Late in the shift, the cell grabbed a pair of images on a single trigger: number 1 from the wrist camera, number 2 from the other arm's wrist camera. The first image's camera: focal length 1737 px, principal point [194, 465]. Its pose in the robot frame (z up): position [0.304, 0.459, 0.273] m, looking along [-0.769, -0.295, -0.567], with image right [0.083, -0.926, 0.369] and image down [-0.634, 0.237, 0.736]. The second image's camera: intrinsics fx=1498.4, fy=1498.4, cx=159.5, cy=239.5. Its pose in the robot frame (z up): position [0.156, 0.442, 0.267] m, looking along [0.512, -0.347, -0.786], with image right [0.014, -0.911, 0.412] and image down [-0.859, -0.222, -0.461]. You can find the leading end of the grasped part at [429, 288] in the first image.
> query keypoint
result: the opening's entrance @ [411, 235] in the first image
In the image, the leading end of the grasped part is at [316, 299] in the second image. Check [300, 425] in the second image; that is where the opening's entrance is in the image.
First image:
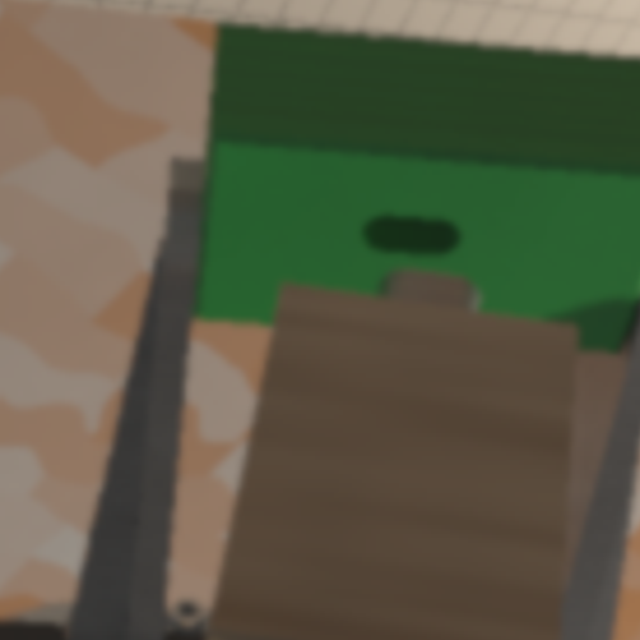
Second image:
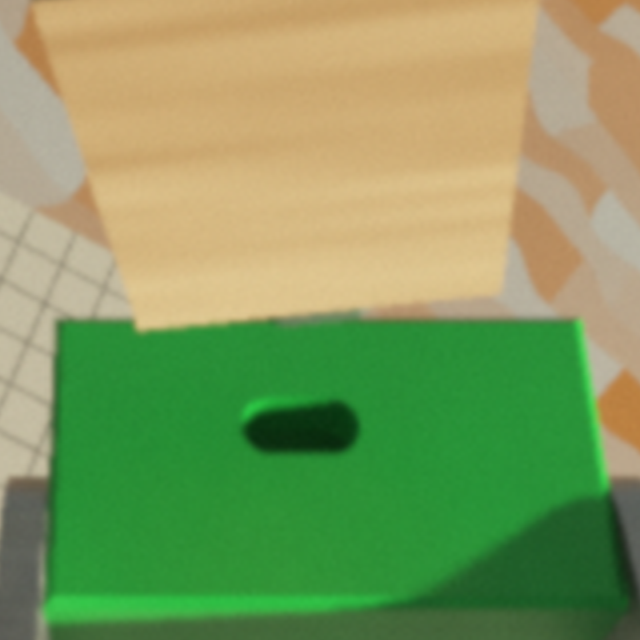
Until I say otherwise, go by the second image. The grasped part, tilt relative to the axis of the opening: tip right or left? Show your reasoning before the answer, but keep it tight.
Tip at [316, 299]
30 mm back along its center line: [289, 28]
If it were straight, that would be at [368, 20]
The difference has a component of 75.7 px left
At about 19.45 px/mm, that's 75.7 / 19.45 = 3.9 mm
Its tail end leans asin(3.9 / 30) = 7° that way, so its tip points right
Answer: Right
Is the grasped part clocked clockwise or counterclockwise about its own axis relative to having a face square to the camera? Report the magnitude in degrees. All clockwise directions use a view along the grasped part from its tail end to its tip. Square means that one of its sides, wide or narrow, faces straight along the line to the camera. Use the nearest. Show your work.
Across its tip, its midline runs from [260, 304] to [372, 293]
Square to the camera, that would run from [260, 304] to [372, 293]
So it's rolled about 0°
Answer: 0°
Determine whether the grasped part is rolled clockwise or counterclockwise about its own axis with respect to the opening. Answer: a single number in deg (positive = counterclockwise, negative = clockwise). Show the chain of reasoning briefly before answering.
Across its tip, its midline runs from [260, 304] to [372, 293]
Matched to the opening, that would run from [260, 302] to [372, 295]
So it's rolled about 2° counterclockwise
Answer: 2
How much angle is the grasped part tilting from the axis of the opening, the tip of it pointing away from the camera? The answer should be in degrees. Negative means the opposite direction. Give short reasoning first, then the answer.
Tip at [316, 299]
30 mm back along its center line: [289, 28]
If it were straight, that would be at [368, 20]
The difference has a component of 17.6 px toward the camera
At about 15.19 px/mm, that's 17.6 / 15.19 = 1.2 mm
Its tail end leans asin(1.2 / 30) = 2° that way, so its tip points away from the camera
Answer: 2
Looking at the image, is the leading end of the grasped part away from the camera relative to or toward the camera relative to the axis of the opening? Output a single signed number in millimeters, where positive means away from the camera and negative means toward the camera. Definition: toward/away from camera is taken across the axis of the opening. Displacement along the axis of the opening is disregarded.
4.5
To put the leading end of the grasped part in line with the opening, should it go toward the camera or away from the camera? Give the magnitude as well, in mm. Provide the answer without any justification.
Toward, 4.5 mm
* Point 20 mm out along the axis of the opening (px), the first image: [419, 404]
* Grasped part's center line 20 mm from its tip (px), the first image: [403, 472]
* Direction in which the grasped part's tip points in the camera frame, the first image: [0.18, -0.76, 0.63]
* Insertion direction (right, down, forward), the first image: [0.04, -0.77, 0.64]
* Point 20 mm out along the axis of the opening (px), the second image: [326, 295]
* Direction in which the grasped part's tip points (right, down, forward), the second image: [0.14, 0.50, 0.86]
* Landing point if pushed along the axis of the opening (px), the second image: [302, 370]
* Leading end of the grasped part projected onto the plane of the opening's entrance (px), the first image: [424, 197]
